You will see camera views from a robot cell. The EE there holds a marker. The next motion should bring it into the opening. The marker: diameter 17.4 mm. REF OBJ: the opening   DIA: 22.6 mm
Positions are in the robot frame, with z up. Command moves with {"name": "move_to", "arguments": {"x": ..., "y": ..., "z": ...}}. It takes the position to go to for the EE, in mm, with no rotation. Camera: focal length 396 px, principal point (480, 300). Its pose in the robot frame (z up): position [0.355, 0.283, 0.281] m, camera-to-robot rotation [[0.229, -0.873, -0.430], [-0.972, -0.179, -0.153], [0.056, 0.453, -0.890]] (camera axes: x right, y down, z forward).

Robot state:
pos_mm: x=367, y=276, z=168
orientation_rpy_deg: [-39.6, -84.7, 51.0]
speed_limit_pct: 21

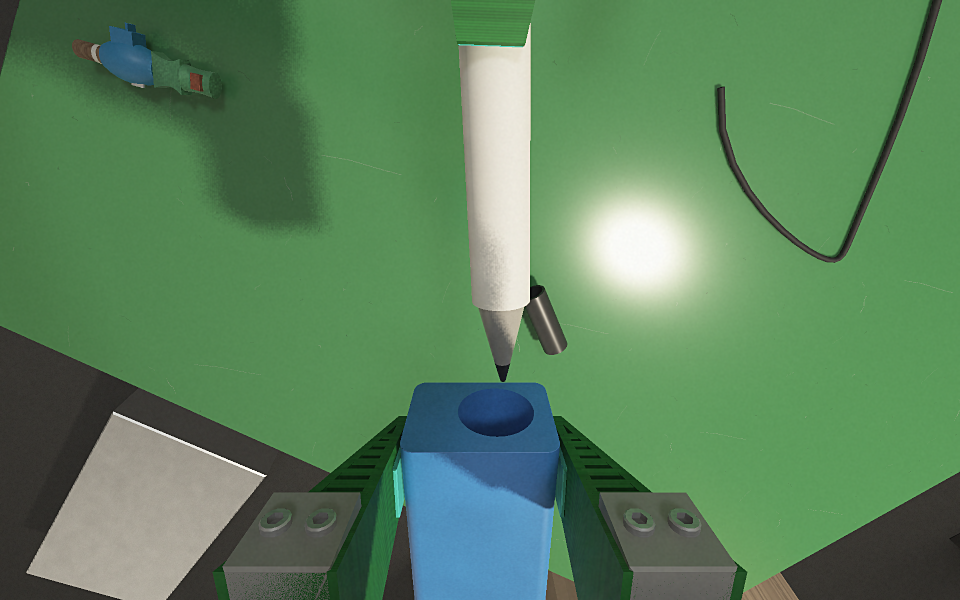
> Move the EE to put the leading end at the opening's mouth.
{"name": "move_to", "arguments": {"x": 366, "y": 279, "z": 181}}
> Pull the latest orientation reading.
[-39.6, -84.7, 51.0]
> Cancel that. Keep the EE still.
{"name": "move_to", "arguments": {"x": 367, "y": 276, "z": 168}}
